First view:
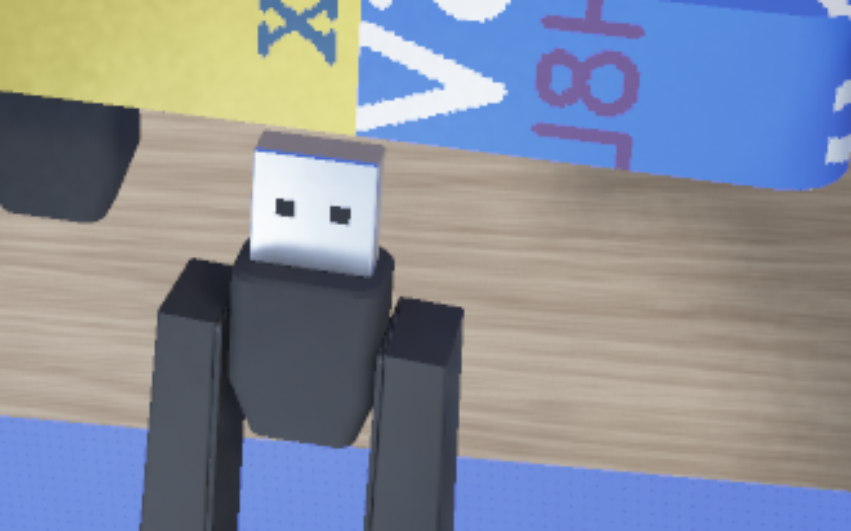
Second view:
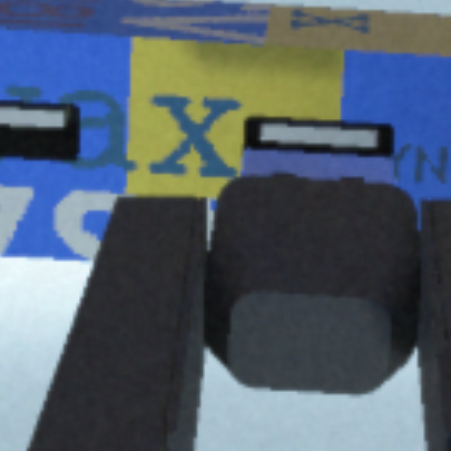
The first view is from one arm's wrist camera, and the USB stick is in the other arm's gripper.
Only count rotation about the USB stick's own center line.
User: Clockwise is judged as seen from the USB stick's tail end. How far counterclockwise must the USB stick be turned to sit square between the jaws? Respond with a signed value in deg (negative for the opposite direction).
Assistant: 3

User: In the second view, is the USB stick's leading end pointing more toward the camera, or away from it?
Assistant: away

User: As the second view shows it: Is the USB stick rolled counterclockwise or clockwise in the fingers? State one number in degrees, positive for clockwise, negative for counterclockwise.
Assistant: 3

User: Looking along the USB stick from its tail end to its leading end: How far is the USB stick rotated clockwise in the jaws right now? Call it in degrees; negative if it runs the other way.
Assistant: 3

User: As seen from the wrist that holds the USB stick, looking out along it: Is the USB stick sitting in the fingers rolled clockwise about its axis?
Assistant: yes
